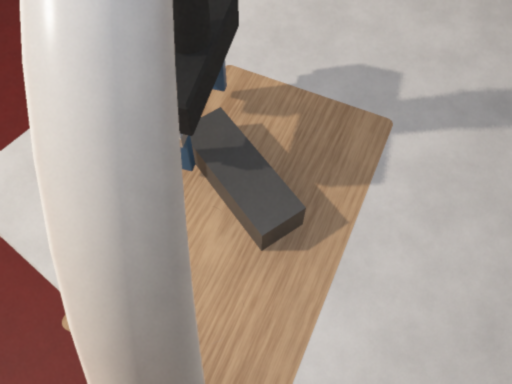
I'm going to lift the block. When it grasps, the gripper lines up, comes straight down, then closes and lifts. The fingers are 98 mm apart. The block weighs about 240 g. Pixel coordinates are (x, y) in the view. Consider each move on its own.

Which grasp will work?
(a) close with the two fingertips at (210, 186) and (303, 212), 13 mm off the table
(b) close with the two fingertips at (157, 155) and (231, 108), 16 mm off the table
(b)

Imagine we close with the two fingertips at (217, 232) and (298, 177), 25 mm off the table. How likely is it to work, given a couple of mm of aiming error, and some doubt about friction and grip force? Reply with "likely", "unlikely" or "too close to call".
likely

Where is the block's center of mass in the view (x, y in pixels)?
(240, 176)

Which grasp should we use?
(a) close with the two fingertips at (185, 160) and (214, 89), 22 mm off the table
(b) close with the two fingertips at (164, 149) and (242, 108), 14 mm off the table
(b)

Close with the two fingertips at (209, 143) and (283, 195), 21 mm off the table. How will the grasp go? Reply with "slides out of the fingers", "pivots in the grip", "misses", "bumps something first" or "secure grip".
bumps something first

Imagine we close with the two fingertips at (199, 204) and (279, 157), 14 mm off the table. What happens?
It's held firmly, and lifts cleanly.

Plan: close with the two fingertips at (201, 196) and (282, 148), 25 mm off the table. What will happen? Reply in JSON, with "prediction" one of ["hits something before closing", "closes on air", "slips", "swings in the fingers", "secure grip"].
{"prediction": "secure grip"}

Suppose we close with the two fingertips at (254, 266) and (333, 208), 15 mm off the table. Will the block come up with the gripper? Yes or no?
No

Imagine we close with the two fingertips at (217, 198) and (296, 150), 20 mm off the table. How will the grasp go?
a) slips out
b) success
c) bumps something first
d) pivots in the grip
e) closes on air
b
